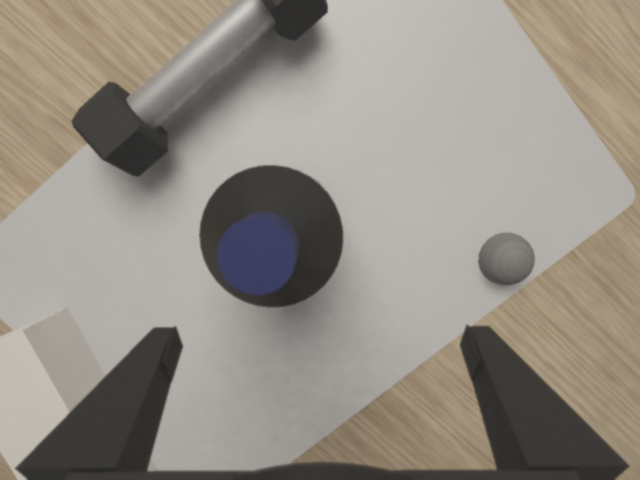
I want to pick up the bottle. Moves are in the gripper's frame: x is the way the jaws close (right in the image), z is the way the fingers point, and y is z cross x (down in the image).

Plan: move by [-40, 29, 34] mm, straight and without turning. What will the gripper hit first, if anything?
Nothing

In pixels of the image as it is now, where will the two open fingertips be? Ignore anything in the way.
[128, 316] and [343, 315]

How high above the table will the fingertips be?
107 mm

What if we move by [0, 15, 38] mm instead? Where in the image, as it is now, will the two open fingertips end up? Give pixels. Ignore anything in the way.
[210, 289] and [432, 288]

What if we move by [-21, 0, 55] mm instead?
[166, 239] and [383, 238]

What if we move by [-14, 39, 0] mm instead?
[167, 394] and [409, 393]

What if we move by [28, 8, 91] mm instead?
[278, 209] and [463, 208]
